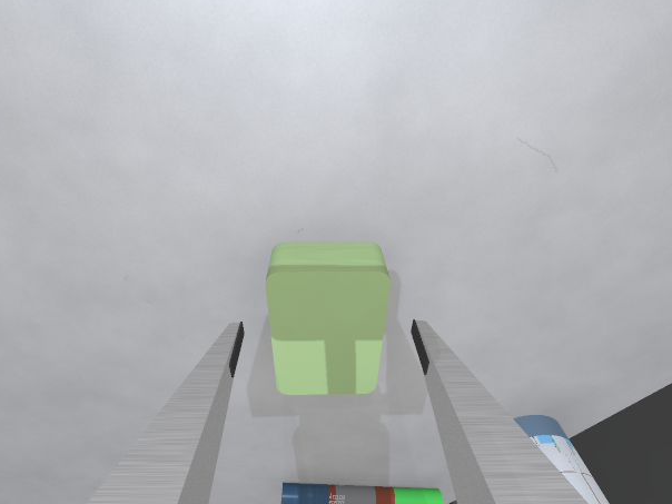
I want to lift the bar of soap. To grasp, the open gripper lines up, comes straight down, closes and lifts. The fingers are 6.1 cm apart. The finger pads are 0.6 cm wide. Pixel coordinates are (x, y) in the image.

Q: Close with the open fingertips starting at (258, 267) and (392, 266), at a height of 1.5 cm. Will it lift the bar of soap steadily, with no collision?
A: Yes.
